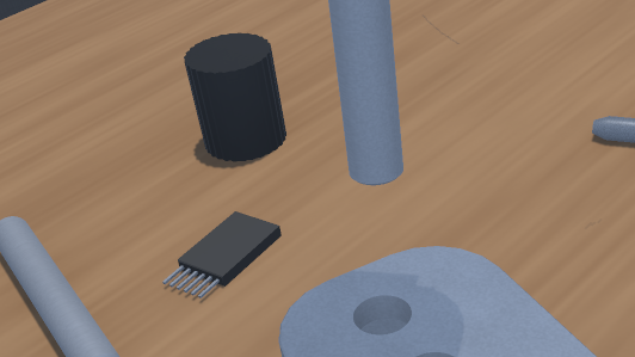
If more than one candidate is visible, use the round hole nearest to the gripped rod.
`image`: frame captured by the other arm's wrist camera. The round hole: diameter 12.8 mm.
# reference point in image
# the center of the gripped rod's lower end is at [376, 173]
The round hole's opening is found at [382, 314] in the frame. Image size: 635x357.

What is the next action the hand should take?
Tilt the gripped rod's top 5° toward the camera, pivoting on its tip. Move the gripped rod 2 mm left and 1 mm away from the camera. Then push it straight in.
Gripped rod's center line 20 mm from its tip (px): [366, 74]
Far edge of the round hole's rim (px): [380, 295]
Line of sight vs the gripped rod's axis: 62°
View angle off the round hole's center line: 48°
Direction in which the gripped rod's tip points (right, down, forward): [0.08, 0.81, 0.57]
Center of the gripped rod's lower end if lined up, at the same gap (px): [365, 172]
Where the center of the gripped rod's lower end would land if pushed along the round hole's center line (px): [392, 316]
